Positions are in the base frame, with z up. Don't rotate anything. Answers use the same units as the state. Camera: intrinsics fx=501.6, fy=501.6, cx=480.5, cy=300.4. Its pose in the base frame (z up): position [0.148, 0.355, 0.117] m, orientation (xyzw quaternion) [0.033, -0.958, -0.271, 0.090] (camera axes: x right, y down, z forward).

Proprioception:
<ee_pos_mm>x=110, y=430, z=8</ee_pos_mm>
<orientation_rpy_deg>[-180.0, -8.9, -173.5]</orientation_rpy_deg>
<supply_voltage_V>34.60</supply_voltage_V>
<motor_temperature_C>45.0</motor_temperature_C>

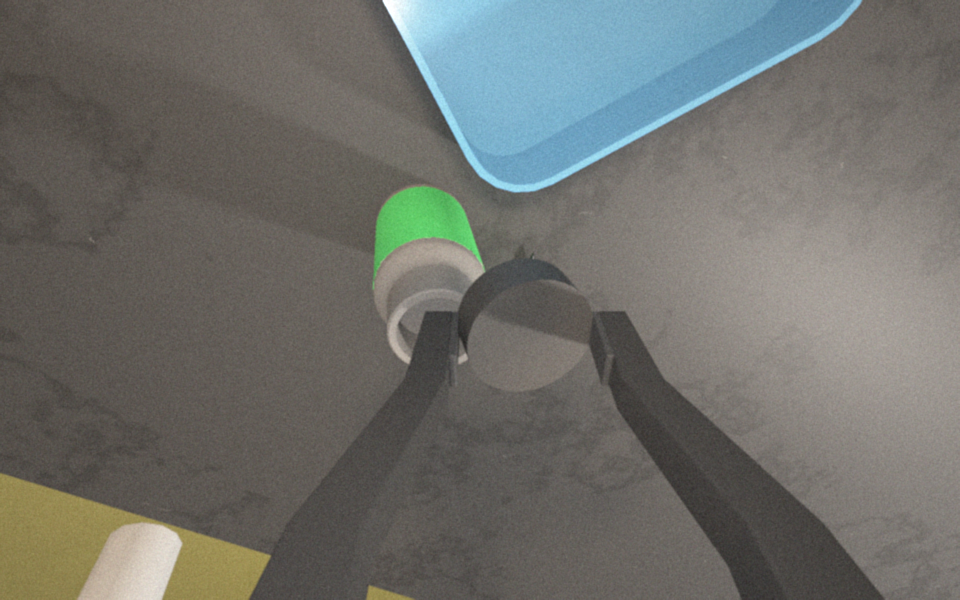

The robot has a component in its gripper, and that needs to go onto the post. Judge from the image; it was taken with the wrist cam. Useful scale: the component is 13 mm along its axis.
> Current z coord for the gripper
8 mm
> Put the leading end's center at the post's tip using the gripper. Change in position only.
x=20, y=16, z=-13
